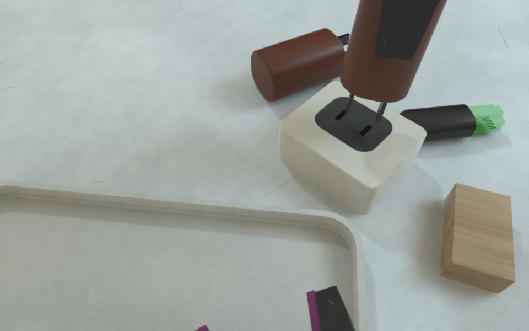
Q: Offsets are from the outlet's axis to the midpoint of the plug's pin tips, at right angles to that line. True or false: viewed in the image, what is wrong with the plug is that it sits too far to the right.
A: True

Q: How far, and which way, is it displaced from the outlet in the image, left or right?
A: 2.8 mm right

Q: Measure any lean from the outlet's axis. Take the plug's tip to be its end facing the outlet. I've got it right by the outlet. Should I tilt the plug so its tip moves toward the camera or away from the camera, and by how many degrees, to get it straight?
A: Tip away from the camera, 7.4°

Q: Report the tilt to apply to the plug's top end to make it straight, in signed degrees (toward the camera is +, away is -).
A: +7.4°

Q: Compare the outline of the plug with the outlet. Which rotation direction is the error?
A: Counterclockwise

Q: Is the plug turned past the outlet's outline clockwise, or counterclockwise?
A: counterclockwise

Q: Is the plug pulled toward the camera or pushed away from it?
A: pulled

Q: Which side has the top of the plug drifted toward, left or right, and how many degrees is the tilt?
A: Right, 2.9°

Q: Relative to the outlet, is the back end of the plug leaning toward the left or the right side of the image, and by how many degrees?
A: Toward the right side, 2.9 degrees
